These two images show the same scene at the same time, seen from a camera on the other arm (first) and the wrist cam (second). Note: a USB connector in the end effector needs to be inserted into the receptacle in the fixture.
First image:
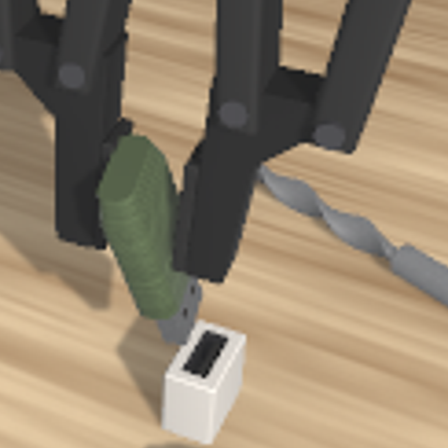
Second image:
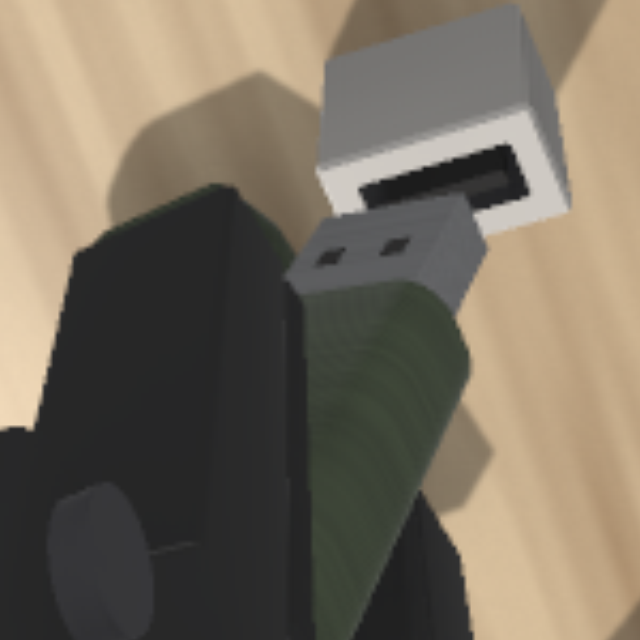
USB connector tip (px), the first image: (184, 318)
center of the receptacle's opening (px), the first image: (205, 353)
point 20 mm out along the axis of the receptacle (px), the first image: (211, 271)
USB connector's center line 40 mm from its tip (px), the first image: (129, 179)
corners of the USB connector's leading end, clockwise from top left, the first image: (181, 291), (204, 293), (187, 346), (164, 343)
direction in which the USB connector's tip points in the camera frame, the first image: [0.32, 0.68, 0.66]
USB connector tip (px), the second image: (404, 232)
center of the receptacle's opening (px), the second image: (444, 191)
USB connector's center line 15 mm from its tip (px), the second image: (322, 374)
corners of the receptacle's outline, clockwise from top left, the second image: (356, 187), (509, 141), (532, 195), (379, 239)
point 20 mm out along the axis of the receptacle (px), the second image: (452, 399)
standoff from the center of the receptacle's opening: 9 mm
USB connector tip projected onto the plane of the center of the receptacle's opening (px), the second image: (404, 154)
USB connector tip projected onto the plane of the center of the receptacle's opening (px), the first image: (182, 352)
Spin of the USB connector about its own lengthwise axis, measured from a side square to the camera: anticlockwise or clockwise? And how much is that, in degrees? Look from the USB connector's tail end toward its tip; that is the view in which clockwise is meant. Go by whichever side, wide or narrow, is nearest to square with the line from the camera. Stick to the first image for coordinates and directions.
clockwise, 33°
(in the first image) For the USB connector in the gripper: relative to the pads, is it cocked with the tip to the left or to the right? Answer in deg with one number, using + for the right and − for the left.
14
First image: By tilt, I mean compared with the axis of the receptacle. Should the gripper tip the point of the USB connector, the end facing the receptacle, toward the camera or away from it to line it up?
Toward the camera
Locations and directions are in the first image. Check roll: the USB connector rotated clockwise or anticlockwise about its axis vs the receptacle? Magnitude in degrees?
anticlockwise, 5°
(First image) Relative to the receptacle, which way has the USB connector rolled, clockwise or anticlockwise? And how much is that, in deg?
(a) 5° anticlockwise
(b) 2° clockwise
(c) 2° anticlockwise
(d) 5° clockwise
a
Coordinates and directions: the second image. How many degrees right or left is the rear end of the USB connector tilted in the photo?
20° left.
